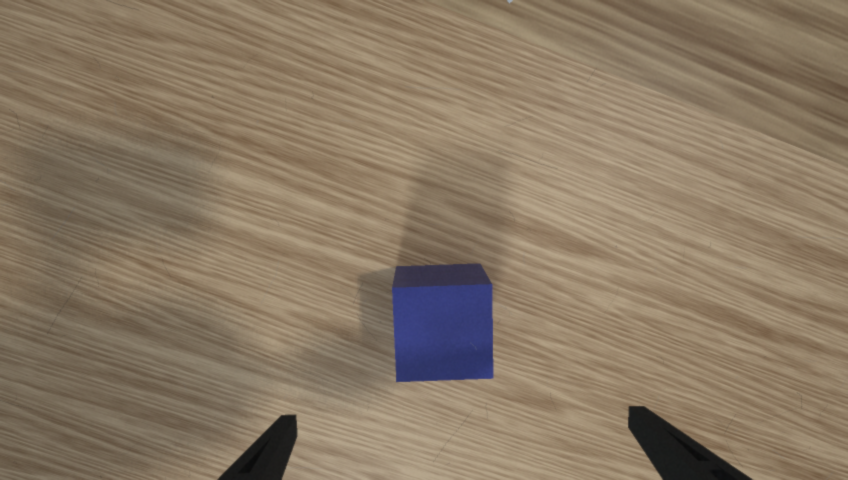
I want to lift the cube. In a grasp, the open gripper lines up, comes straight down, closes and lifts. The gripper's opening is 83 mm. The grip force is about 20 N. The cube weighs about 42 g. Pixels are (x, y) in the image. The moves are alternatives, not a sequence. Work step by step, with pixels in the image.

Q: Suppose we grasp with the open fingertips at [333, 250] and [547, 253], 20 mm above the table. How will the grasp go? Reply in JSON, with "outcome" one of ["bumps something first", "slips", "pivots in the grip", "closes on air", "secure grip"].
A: Way in: clear.
Between the pads: nothing. They close 6 mm to the side of it.
Answer: {"outcome": "closes on air"}

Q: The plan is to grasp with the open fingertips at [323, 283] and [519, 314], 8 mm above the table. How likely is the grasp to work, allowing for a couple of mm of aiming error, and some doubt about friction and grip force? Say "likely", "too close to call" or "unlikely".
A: Way in: clear.
The fingers overlap it by 28 mm from their tips.
Width at the pads: 38 mm
Once gripped, the pads press on it about 10° from head-on.
Weight: about 42 g
Center of mass: [441, 318], 4 mm horizontally from the middle of where it's gripped
The pads can hold that.
Answer: likely
